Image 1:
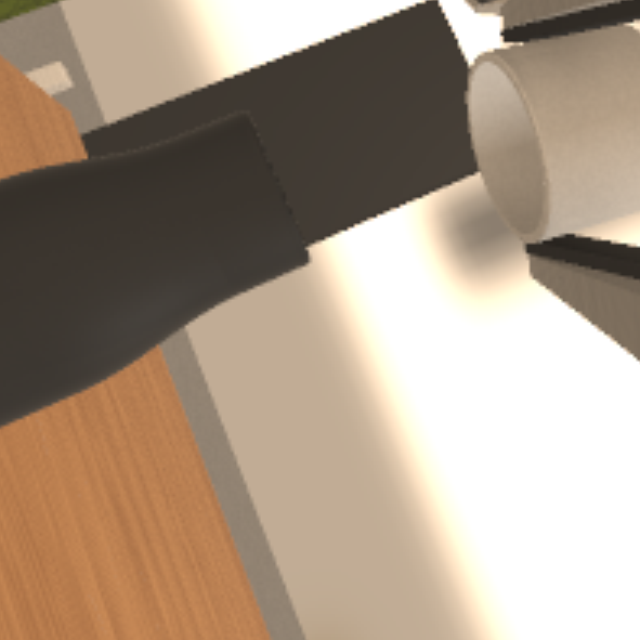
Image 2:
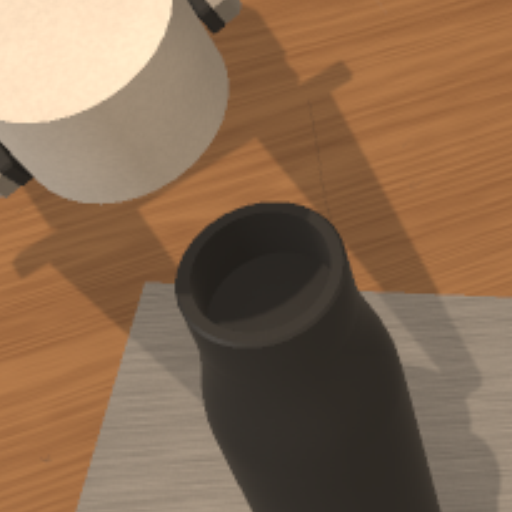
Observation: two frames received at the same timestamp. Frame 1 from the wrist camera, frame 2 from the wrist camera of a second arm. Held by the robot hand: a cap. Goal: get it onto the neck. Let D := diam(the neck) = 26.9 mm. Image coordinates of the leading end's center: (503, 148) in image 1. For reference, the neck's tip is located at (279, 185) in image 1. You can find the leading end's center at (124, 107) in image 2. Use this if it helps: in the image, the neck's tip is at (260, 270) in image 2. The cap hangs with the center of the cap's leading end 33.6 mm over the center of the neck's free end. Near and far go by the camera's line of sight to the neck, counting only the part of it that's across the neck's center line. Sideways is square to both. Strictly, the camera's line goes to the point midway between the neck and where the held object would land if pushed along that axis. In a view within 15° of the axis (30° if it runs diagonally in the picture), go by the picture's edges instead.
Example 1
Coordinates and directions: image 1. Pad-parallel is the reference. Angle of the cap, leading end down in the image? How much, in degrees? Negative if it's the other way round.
6
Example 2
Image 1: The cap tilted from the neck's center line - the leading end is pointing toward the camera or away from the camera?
toward
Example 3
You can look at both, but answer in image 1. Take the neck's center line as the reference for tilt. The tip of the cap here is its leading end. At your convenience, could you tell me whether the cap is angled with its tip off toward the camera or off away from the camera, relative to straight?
Toward
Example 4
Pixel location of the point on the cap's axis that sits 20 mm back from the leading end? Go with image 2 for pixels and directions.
(64, 30)
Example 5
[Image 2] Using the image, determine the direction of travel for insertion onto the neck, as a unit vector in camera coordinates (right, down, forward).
[0.03, 0.64, 0.77]
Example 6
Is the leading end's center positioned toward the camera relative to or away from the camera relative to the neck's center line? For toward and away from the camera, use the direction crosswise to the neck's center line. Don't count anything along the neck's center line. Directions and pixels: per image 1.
toward
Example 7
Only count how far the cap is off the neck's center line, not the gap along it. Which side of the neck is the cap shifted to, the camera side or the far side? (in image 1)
The camera side, 12 mm.
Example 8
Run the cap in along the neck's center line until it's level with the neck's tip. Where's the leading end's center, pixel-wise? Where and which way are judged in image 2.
(182, 240)
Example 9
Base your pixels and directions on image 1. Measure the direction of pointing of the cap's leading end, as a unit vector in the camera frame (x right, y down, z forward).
[-0.93, 0.24, -0.27]
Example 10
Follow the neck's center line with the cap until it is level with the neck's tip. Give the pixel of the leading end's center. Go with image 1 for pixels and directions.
(300, 236)
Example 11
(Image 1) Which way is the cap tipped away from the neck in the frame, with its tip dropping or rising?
rising
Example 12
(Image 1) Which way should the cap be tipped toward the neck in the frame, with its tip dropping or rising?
dropping
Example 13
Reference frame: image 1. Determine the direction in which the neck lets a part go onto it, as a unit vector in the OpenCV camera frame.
[-0.91, 0.38, -0.18]
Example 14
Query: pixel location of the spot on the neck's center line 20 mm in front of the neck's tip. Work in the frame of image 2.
(232, 195)
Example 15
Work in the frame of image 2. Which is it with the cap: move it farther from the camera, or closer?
Move it closer to the camera, 11 mm.
